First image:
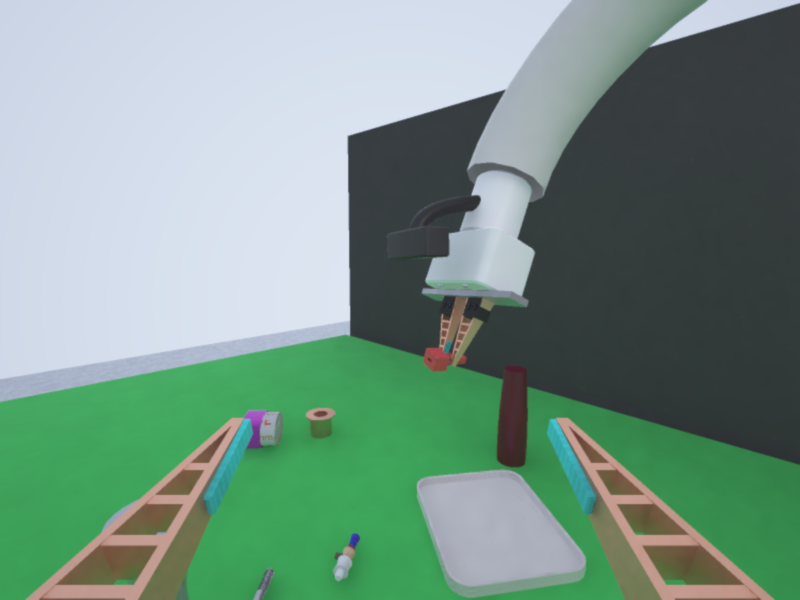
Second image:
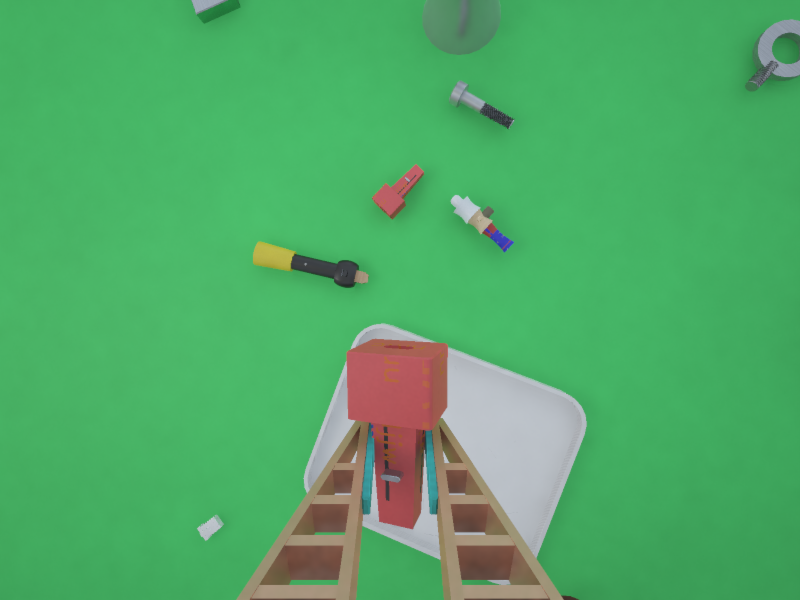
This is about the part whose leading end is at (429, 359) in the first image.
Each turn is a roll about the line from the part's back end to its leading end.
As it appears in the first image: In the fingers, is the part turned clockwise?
Yes
